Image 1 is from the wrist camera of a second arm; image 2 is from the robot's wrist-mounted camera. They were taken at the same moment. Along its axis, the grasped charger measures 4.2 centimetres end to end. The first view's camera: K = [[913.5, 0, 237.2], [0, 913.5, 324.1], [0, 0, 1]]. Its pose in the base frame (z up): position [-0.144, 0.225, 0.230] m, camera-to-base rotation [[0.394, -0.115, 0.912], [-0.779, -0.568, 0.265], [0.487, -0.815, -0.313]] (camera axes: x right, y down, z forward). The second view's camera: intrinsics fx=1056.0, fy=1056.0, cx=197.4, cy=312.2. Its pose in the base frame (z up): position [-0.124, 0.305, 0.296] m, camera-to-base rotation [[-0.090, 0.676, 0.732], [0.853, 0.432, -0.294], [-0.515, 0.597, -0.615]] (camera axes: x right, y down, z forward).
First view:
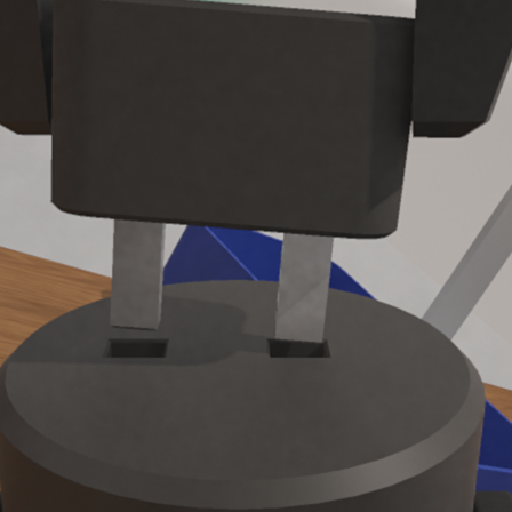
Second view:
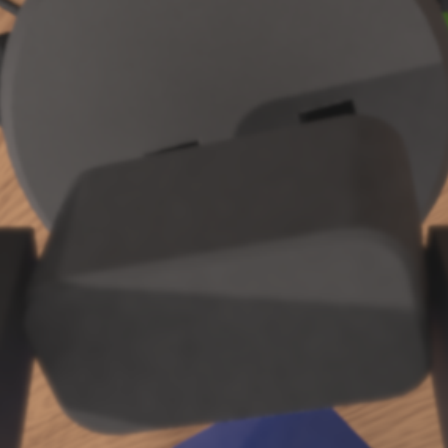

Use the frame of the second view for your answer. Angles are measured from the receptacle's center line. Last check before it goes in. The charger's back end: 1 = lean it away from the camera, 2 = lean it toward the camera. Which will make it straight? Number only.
2

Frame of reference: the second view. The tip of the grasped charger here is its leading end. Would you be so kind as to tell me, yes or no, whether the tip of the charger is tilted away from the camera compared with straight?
No

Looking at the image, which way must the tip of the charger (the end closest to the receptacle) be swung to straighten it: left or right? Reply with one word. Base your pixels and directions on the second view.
left

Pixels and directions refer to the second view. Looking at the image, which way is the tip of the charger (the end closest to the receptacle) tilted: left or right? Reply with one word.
right

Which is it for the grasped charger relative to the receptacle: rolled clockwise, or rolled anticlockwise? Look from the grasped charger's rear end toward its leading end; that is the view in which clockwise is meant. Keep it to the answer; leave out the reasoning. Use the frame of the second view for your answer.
Clockwise

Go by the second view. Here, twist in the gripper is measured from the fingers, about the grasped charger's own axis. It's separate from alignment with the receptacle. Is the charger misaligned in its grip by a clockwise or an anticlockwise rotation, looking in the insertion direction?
Anticlockwise
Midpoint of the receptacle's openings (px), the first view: [217, 347]
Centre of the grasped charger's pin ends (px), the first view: [216, 332]
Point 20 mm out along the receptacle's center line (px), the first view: [215, 205]
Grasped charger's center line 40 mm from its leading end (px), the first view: [239, 22]
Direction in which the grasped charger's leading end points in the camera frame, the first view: [-0.08, 0.95, 0.31]
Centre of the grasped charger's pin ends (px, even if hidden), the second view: [252, 151]
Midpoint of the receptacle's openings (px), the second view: [252, 145]
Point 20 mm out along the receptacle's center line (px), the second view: [248, 210]
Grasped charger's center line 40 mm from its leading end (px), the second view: [224, 335]
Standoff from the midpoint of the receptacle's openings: 2.3 mm
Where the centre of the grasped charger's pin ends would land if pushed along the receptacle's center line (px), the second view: [253, 145]
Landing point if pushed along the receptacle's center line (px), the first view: [216, 348]

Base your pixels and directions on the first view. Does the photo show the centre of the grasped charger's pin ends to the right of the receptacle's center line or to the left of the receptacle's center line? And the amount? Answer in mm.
Left, 0.1 mm
